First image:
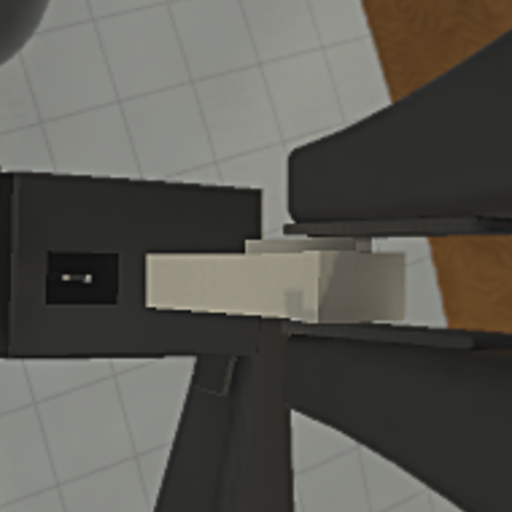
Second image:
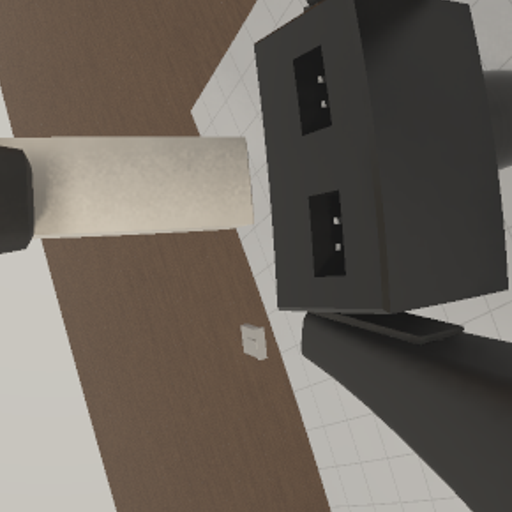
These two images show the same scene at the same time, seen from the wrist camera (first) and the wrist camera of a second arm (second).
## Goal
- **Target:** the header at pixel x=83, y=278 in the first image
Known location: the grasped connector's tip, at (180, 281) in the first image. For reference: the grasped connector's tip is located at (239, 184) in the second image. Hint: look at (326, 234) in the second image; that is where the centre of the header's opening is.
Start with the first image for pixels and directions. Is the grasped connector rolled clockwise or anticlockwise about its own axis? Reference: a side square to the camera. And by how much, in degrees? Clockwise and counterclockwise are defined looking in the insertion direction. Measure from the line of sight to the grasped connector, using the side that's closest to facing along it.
1° anticlockwise
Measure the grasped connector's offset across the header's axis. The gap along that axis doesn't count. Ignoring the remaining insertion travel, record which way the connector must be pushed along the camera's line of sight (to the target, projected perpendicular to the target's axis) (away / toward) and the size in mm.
Toward, 6.0 mm
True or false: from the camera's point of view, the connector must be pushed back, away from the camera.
False
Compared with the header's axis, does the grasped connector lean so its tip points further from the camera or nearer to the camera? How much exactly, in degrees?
0°
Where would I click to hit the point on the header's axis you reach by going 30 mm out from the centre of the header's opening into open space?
(241, 286)
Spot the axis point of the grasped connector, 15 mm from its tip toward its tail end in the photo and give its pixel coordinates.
(266, 283)
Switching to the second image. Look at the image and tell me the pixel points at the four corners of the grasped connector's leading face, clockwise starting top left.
(223, 148), (247, 137), (256, 224), (230, 229)
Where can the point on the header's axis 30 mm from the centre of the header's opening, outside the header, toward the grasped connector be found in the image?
(71, 250)
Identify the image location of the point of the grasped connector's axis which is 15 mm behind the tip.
(105, 188)
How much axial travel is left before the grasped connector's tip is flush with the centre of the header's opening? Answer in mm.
11.1 mm
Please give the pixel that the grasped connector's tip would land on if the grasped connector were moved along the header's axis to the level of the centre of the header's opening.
(321, 182)
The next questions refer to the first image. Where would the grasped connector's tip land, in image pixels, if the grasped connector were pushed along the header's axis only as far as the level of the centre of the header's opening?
(127, 278)
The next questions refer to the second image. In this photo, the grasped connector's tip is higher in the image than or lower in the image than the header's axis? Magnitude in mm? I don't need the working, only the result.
6.0 mm higher
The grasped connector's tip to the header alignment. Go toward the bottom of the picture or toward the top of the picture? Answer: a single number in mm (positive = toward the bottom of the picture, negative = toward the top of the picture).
6.0
